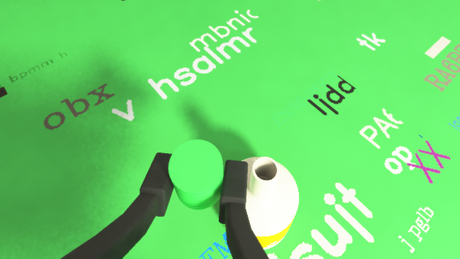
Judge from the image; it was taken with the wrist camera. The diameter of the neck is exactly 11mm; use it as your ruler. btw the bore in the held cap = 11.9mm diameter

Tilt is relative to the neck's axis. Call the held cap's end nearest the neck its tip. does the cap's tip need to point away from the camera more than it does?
no

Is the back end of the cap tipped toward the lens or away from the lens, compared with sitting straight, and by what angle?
Toward the lens, 4°

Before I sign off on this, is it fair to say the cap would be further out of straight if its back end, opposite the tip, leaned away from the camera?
No

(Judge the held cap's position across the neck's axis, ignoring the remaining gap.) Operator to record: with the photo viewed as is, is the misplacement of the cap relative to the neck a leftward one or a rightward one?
Leftward

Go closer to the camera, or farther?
Farther.

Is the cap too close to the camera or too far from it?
Too close

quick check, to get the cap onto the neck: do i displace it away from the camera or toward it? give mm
away from the camera, 13.1 mm
